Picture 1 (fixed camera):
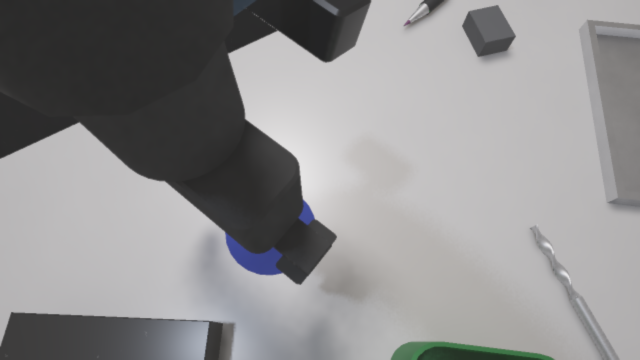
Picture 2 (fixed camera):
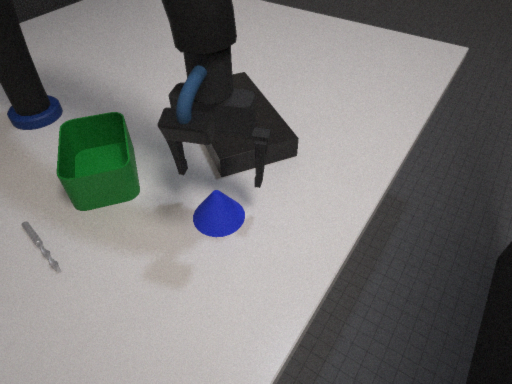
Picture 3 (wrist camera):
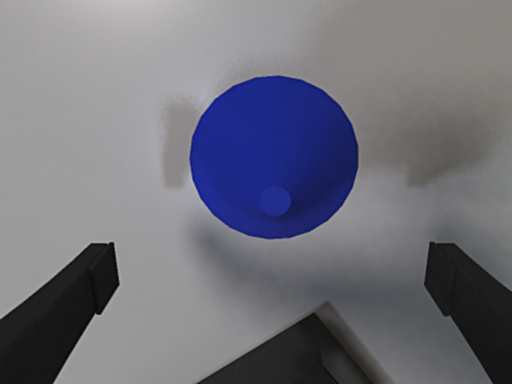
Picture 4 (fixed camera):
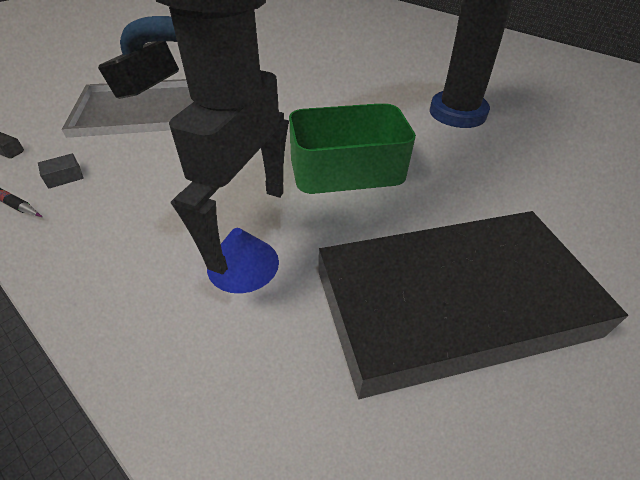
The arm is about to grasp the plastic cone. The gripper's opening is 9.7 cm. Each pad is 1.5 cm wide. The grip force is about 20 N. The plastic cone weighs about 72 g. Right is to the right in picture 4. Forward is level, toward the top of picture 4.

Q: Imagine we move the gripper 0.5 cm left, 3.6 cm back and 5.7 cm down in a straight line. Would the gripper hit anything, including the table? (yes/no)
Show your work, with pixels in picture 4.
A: Path of the gripper's tip: (249, 228) to (246, 296)
Height above the table: 6.1 cm to 0.4 cm
After 5.2 cm, a finger hits the plastic cone at (264, 244).
Answer: yes
